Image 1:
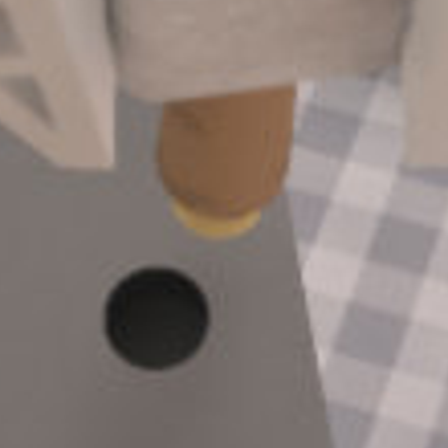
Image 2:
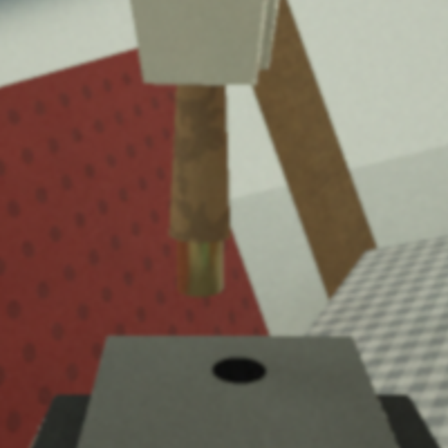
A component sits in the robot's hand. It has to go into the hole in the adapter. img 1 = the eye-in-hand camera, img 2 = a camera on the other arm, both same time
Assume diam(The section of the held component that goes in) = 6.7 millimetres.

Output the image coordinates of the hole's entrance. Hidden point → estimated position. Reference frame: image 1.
[156, 317]
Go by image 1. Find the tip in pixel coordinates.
[217, 192]
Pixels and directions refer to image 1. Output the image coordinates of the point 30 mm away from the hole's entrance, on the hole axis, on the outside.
[130, 188]
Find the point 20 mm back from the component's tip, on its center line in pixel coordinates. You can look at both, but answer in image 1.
[231, 90]
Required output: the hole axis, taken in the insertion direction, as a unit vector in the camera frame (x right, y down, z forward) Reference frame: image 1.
[0.01, 0.39, 0.92]
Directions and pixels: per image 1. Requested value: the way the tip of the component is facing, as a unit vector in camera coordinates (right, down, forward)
[-0.06, 0.39, 0.92]
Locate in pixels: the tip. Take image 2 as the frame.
[199, 289]
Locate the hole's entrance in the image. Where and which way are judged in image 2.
[239, 370]
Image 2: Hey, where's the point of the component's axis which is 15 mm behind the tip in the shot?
[200, 186]
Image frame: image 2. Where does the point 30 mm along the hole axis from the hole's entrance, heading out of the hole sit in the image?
[240, 158]
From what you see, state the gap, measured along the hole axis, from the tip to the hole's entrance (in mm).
9.3
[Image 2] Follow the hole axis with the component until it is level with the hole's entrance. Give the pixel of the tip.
[199, 351]
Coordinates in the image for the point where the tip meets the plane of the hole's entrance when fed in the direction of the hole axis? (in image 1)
[221, 232]
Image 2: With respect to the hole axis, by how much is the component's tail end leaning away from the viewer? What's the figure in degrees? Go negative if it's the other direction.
+4
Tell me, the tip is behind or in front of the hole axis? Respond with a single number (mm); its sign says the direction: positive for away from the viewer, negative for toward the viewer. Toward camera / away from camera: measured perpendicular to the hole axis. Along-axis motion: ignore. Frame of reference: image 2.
+5.5
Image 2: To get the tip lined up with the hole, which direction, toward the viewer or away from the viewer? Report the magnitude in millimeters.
5.5 mm toward
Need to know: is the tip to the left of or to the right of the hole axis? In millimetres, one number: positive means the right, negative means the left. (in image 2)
-5.6
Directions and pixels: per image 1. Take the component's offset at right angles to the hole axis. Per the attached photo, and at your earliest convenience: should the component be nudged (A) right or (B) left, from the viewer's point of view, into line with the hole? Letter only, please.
B
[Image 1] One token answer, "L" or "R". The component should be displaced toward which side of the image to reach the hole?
L
